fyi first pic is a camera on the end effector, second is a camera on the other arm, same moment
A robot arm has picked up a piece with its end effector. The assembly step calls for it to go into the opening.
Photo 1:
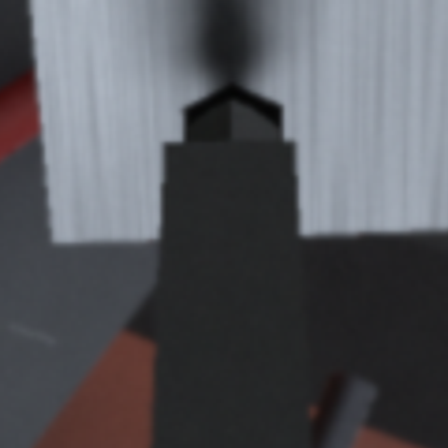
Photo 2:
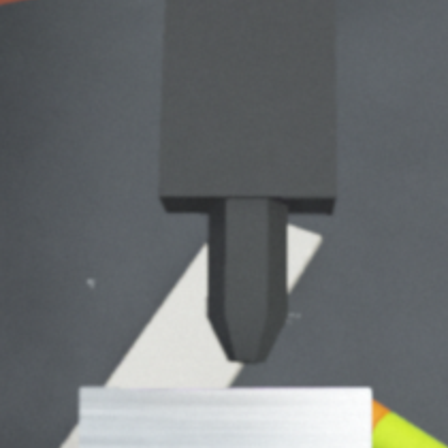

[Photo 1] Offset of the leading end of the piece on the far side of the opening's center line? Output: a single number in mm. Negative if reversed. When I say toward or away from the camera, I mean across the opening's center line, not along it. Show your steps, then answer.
Photo 1: leading end at (231, 120), opening at (233, 130)
Photo 2: leading end at (246, 362), opening at (215, 393)
Let g be the gap along the axis, d the offset away from photo 1's camera, and s the offset to the right in photo 1
s ≈ -0.1 mm
In photo 1 it looks -0.8 mm out along the axis: 0.56 g + 0.83 d = -0.8
In photo 2 it looks 3.2 mm out along the axis: 1.0 g + 0.02 s = 3.2
Solving: g = 3.2 mm, d = -3.1 mm
So: -3.1

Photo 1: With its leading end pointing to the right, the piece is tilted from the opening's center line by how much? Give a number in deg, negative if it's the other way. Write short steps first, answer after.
Leading end at (231, 120)
30 mm back along its center line: (233, 374)
If it were straight, that would be at (244, 377)
The difference has a component of 10.8 px to the left
At about 15.52 px/mm, that's 10.8 / 15.52 = 0.7 mm
Its back end leans asin(0.7 / 30) = 1° that way, so its leading end points to the right
So: 1

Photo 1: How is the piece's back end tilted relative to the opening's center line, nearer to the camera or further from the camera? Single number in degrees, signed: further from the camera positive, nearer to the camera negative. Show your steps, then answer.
Leading end at (231, 120)
30 mm back along its center line: (233, 374)
If it were straight, that would be at (244, 377)
The difference has a component of 3.2 px nearer to the camera
At about 11.66 px/mm, that's 3.2 / 11.66 = 0.3 mm
Its back end leans asin(0.3 / 30) = 1° that way, so its leading end points further from the camera
So: -1
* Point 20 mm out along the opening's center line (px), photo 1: (241, 288)
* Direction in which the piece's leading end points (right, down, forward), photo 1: [-0.02, -0.50, 0.87]
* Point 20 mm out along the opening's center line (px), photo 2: (217, 198)
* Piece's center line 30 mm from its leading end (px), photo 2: (250, 78)
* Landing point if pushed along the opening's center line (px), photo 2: (246, 393)
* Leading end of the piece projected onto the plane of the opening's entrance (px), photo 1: (230, 98)

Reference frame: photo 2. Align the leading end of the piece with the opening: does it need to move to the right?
No

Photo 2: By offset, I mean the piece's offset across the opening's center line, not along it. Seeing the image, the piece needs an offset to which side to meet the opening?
The left
